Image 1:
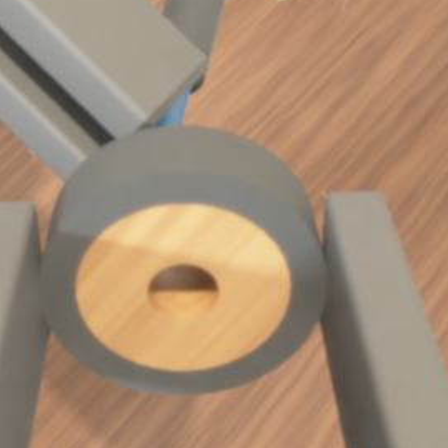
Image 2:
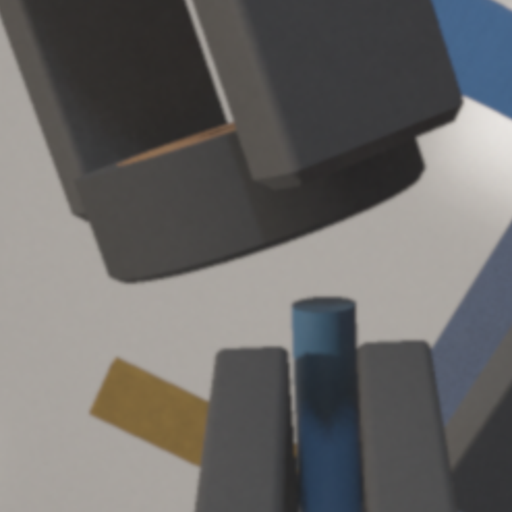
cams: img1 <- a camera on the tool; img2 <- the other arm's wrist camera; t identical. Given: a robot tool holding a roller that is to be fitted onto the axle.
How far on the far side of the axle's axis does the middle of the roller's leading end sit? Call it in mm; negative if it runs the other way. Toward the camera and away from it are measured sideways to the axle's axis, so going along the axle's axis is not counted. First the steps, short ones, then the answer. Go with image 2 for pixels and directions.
Image 2: leading end at (270, 224), axle at (323, 304)
Image 1: leading end at (183, 235), axle at (138, 192)
Let g be the gap along the axis, d the offset away from image 2's camera, and s the offset to the right in image 2
s ≈ -5.4 mm
In image 2 it looks 9.0 mm out along the axis: 0.97 g + 0.25 d + 0.01 s = 9.0
In image 1 it looks 7.6 mm across the axis (right is positive): 0.95 d - 0.32 s = 7.6
Solving: g = 7.7 mm, d = 6.2 mm
Answer: +6.2

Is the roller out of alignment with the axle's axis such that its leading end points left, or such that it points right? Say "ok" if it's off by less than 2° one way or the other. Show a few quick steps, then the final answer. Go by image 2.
Leading end at (270, 224)
10 mm back along its center line: (241, 138)
If it were straight, that would be at (267, 134)
The difference has a component of 26.1 px left
At about 9.15 px/mm, that's 26.1 / 9.15 = 2.9 mm
Its rear end leans asin(2.9 / 10) = 17° that way, so its leading end points right
Answer: Right

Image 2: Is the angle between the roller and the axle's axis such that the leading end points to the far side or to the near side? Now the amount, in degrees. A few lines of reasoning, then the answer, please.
If it were straight, the roller would be seen about 80° from end-on
It's seen about 83° from end-on
Its rear end leans 83 - 80 = 3° to the far side, so its leading end points to the near side
Answer: Near side, 3°
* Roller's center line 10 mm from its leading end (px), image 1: (183, 283)
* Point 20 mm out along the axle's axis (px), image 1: (104, 305)
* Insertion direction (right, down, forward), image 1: [0.17, -0.63, 0.76]
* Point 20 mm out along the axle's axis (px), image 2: (317, 116)
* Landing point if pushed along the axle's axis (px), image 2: (273, 292)
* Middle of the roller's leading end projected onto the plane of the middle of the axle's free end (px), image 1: (192, 193)
